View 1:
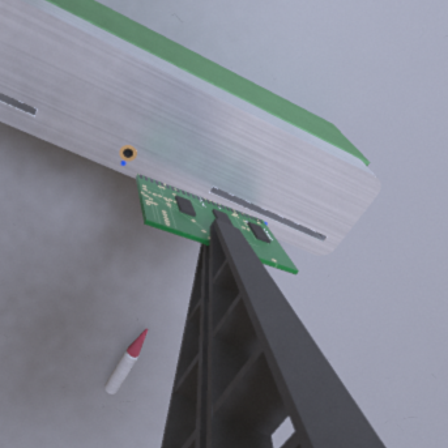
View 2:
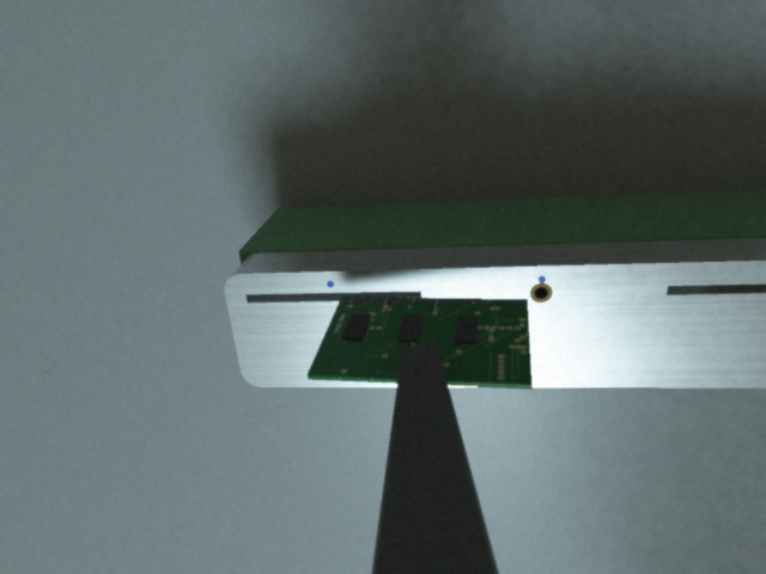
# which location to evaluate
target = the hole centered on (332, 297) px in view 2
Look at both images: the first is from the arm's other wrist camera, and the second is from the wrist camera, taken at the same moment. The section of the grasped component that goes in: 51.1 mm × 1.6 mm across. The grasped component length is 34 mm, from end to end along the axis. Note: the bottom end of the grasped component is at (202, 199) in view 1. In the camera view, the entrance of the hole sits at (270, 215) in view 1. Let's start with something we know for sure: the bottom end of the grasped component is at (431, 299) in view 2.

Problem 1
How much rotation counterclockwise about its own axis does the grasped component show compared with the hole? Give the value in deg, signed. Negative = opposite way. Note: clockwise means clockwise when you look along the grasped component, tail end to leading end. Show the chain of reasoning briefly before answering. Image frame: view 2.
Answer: Across its leading end, its midline runs from (344, 298) to (525, 300)
Matched to the hole, that would run from (343, 297) to (525, 301)
So it's rolled about 1° counterclockwise
Answer: +1

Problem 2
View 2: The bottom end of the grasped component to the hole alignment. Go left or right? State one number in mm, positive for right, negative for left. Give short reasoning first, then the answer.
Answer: Leading end at (431, 299), hole at (332, 297)
Gap along the axis ≈ 6.9 mm
Pushed straight in, it lands at (432, 288)
Its miss has a component of 95.4 px right
Scale that way ≈ 3.46 px/mm
Offset = 95.4 / 3.46 = 27.6 mm
Answer: -27.6

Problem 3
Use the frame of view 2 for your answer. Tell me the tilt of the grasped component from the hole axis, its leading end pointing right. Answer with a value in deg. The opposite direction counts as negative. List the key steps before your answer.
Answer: Leading end at (431, 299)
10 mm back along its center line: (427, 320)
If it were straight, that would be at (430, 316)
The difference has a component of 1.8 px left
At about 3.86 px/mm, that's 1.8 / 3.86 = 0.5 mm
Its tail end leans asin(0.5 / 10) = 3° that way, so its leading end points right
Answer: +3

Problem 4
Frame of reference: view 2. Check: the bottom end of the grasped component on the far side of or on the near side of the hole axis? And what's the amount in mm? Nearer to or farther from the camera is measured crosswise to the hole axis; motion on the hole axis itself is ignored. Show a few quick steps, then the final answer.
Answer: View 2: leading end at (431, 299), hole at (332, 297)
View 1: leading end at (202, 199), hole at (270, 215)
Let g be the gap along the axis, d the offset away from view 2's camera, and s the offset to the right in view 2
s ≈ 27.5 mm
In view 2 it looks -10.0 mm out along the axis: 0.47 g + 0.87 d - 0.15 s = -10.0
In view 1 it looks -13.7 mm out along the axis: 0.56 g - 0.33 d - 0.76 s = -13.7
Solving: g = 6.7 mm, d = -10.4 mm
Answer: Near side, 10.4 mm

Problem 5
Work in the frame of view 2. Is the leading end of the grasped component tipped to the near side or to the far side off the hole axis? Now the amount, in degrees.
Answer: Near side, 8 degrees

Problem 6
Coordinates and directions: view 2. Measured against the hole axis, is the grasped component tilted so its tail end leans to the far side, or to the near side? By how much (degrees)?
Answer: Far side, 8 degrees
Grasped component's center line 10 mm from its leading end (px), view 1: (208, 212)
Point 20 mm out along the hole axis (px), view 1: (282, 245)
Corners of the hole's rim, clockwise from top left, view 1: (213, 186), (326, 236), (323, 241), (209, 192)
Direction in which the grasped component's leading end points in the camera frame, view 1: [-0.18, -0.38, 0.91]
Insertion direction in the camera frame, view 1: [-0.05, -0.45, 0.89]
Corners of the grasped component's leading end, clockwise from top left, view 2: (343, 296), (525, 298), (525, 303), (344, 300)
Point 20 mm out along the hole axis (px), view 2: (317, 330)
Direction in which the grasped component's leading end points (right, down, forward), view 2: [0.18, -0.53, 0.83]
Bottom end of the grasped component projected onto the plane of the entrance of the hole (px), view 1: (201, 190)

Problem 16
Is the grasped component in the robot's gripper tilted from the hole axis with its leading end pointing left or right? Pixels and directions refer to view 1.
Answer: Left
